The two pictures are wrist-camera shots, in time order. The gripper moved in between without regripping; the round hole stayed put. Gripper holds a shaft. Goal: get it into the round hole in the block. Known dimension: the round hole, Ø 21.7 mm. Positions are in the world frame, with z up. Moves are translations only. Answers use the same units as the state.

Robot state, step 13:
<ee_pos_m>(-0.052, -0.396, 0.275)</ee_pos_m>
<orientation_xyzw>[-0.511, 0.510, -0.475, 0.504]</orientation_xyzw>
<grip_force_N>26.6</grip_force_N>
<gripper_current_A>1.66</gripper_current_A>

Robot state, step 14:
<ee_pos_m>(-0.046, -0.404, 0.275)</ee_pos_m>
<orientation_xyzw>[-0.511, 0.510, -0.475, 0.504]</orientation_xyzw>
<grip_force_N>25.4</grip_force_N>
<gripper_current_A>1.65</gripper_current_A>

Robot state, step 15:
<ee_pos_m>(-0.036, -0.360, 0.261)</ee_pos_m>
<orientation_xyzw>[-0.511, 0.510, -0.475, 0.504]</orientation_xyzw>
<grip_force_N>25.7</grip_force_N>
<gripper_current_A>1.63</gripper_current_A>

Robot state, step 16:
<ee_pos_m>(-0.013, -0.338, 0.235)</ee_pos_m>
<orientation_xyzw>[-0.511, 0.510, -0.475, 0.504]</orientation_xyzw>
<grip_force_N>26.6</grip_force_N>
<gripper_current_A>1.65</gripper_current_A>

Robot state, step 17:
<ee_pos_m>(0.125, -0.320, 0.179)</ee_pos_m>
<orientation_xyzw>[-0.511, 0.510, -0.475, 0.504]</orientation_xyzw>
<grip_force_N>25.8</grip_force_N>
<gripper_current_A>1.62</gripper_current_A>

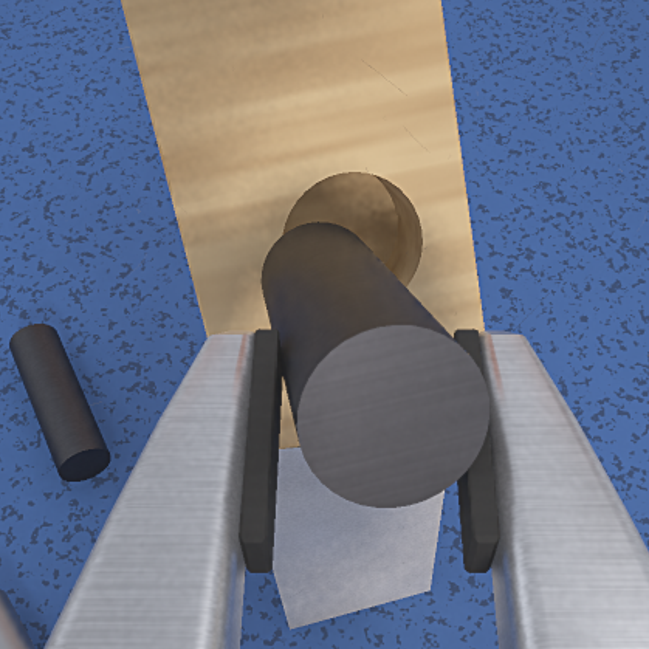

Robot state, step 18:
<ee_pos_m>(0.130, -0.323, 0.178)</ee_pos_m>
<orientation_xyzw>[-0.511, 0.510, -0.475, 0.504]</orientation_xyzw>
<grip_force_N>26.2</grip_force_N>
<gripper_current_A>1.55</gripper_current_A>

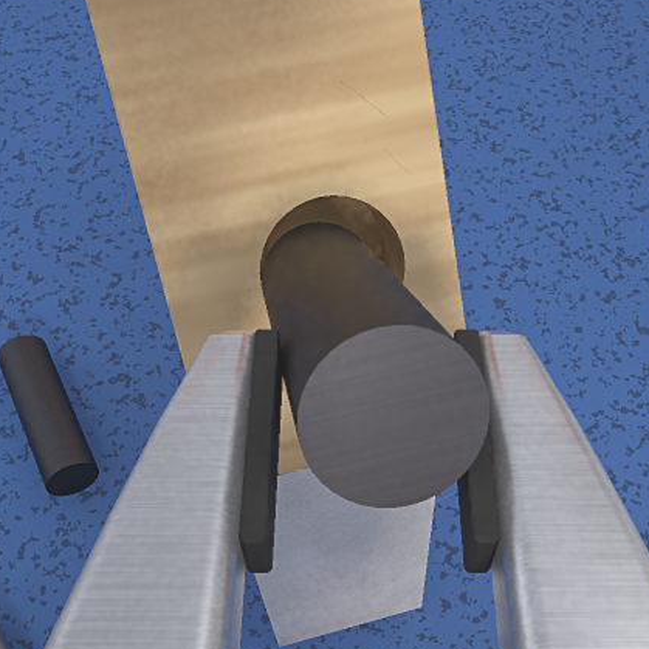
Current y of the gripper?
-0.323

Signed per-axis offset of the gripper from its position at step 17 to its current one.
(0.005, -0.003, -0.001)

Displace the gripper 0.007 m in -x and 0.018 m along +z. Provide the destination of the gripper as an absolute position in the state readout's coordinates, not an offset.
(0.123, -0.323, 0.196)

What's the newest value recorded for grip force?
26.2 N
